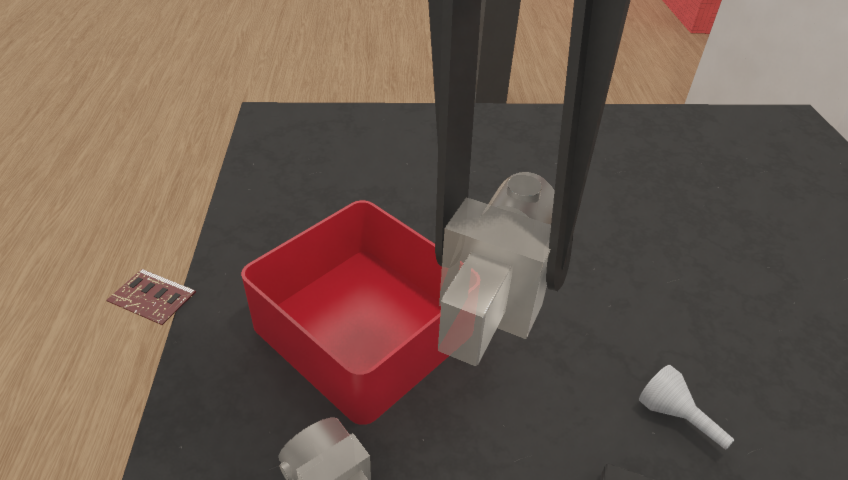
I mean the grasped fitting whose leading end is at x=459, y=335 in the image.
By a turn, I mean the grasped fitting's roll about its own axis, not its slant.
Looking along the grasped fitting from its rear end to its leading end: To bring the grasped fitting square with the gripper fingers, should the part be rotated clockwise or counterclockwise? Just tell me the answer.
Clockwise
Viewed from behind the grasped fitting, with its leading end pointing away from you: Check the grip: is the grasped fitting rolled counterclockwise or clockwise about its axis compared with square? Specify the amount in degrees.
Counterclockwise, 11 deg
